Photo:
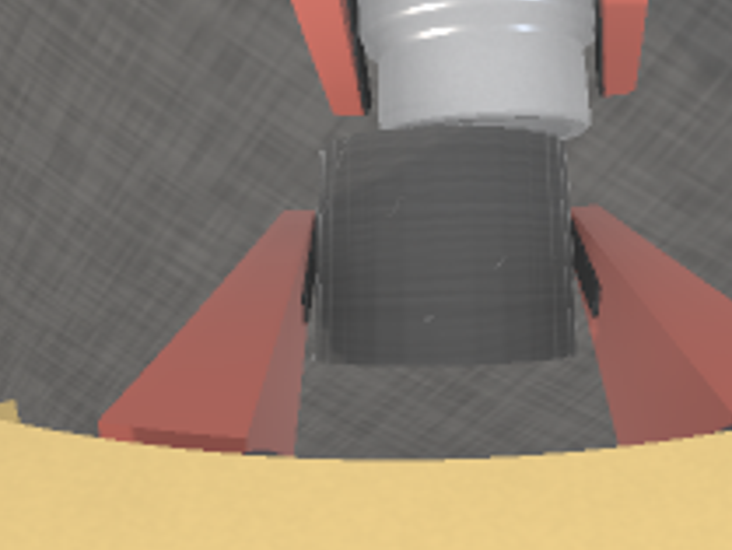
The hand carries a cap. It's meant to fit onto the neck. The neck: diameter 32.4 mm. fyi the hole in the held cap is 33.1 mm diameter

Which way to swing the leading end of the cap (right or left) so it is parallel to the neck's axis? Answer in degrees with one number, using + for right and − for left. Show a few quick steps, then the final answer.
Leading end at (443,152)
30 mm back along its center line: (445,348)
If it were straight, that would be at (450,347)
The difference has a component of 4.3 px left
At about 7.02 px/mm, that's 4.3 / 7.02 = 0.6 mm
Its back end leans asin(0.6 / 30) = 1° that way, so its leading end points right
Answer: -1
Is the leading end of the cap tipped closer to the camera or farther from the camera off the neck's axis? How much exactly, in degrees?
2 degrees farther
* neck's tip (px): (485,137)
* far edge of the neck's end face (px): (484,153)
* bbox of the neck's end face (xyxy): [384, 116, 586, 154]
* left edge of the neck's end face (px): (384,142)
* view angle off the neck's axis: 80 degrees
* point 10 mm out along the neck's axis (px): (489,200)
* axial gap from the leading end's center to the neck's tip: 2.3 mm
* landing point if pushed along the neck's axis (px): (442,138)
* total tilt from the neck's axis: 3 degrees
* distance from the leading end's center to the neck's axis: 6.7 mm
